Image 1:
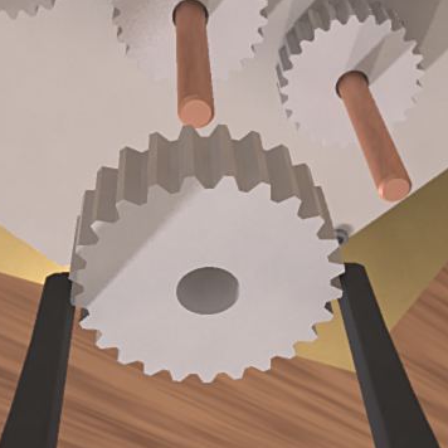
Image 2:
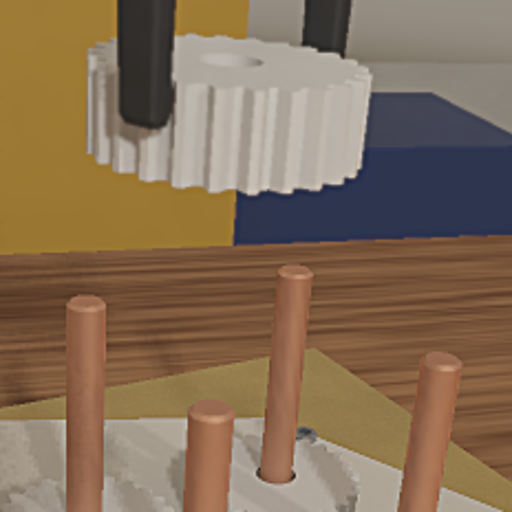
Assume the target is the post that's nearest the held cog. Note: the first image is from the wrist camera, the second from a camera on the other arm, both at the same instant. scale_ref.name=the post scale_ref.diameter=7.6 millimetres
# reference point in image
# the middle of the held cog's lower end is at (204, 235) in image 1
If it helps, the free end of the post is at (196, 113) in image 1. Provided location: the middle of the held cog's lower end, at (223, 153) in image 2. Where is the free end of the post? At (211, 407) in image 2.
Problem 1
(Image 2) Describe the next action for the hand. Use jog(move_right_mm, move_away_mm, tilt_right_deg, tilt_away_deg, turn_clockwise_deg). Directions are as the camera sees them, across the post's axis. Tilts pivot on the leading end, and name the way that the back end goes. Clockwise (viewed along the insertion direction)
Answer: jog(0.7, -0.5, 0, 0, 0)
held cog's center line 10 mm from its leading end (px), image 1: (207, 276)
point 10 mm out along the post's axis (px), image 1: (197, 138)
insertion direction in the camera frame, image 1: [-0.06, -0.65, 0.76]
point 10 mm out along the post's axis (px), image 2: (215, 351)
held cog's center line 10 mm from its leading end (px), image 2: (228, 83)
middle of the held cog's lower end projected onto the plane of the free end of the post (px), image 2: (207, 406)
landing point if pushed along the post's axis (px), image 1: (196, 109)
